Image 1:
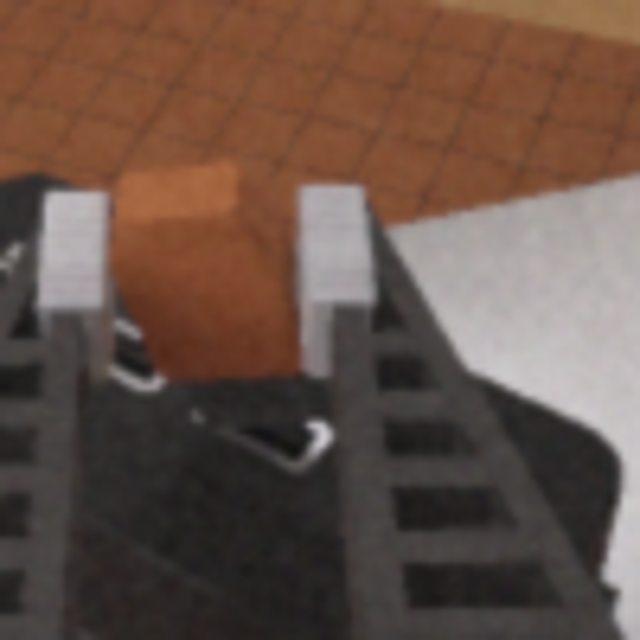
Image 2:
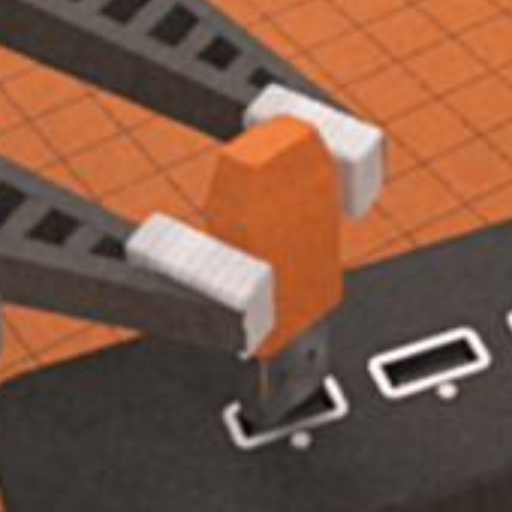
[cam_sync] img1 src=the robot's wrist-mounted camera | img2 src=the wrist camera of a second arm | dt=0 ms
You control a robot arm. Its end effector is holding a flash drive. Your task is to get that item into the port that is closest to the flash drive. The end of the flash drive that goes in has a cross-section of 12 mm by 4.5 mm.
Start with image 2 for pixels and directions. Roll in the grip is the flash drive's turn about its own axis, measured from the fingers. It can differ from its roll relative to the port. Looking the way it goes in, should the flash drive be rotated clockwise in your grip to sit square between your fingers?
No
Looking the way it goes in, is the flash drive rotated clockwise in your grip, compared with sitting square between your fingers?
Yes
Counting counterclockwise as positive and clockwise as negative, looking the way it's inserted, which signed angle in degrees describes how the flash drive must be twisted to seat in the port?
-30.3°
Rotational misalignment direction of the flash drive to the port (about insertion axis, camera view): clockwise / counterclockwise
counterclockwise
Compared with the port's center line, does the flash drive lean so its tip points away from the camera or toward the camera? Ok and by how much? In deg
11.2° toward
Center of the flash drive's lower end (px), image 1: [260, 409]
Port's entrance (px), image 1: [261, 423]
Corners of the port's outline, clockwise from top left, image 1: [226, 384], [322, 433], [297, 463], [201, 413]
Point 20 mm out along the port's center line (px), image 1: [254, 297]
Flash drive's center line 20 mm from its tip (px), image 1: [218, 300]
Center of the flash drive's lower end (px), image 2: [284, 397]
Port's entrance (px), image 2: [285, 410]
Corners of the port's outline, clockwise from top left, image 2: [231, 412], [324, 381], [339, 408], [245, 440]
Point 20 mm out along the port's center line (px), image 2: [276, 299]
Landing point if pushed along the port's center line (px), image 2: [285, 410]
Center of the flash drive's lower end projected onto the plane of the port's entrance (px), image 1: [261, 423]
